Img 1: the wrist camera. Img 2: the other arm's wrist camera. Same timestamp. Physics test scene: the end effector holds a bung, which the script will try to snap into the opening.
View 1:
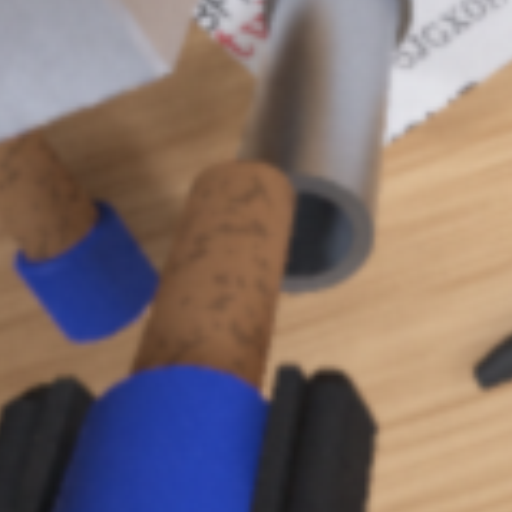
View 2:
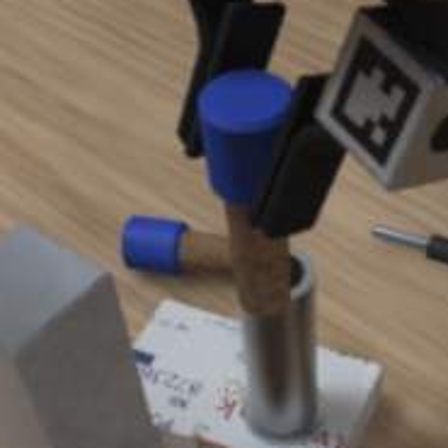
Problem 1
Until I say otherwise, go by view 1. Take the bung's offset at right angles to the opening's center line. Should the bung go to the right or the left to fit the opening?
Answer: It should go to the right.
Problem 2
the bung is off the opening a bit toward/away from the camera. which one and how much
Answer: toward, 4 mm
